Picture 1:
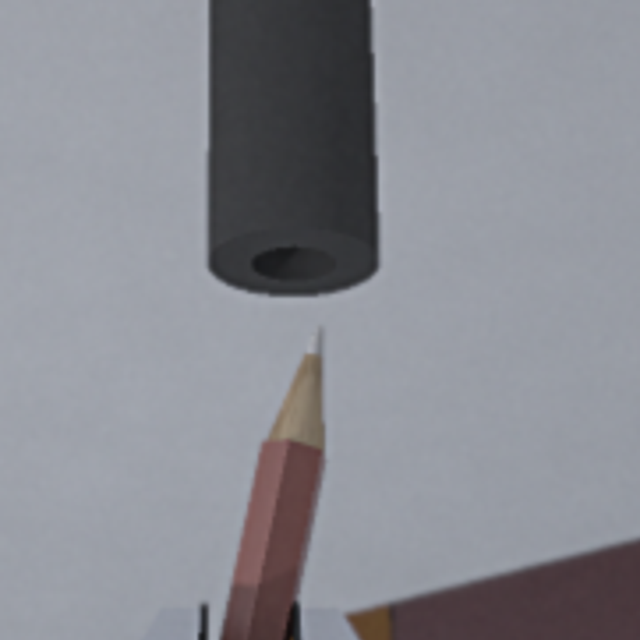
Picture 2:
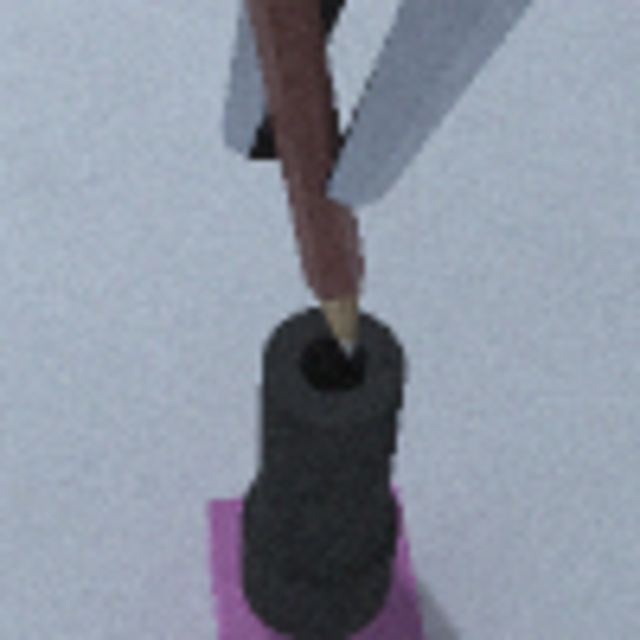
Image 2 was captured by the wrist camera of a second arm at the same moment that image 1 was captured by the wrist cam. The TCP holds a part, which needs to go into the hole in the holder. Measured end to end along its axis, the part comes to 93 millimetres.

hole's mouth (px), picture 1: (293, 264)
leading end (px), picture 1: (320, 327)
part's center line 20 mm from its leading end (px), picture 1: (282, 509)
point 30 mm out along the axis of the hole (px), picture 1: (295, 544)
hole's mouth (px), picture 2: (334, 364)
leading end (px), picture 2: (349, 354)
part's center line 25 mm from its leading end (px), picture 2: (323, 213)
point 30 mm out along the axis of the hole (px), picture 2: (346, 218)
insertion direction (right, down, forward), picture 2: [0.03, 0.37, 0.93]
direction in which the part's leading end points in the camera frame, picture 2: [0.19, 0.47, 0.86]
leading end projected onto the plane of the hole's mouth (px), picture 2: (346, 383)
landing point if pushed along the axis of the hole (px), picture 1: (319, 270)
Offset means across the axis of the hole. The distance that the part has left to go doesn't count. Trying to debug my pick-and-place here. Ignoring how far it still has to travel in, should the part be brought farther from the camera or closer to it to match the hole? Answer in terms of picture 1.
Closer
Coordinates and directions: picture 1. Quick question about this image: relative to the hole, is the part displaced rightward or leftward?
It's displaced rightward.
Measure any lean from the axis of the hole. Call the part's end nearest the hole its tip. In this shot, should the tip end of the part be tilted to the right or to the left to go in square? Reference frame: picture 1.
It should be tilted to the left.
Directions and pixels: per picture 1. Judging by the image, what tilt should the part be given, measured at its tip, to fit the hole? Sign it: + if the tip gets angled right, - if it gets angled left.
-11°
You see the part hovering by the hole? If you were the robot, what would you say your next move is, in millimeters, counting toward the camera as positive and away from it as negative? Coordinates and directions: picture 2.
-2.6 mm
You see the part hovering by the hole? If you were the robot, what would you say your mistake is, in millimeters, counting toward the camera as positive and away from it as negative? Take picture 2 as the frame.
+2.6 mm
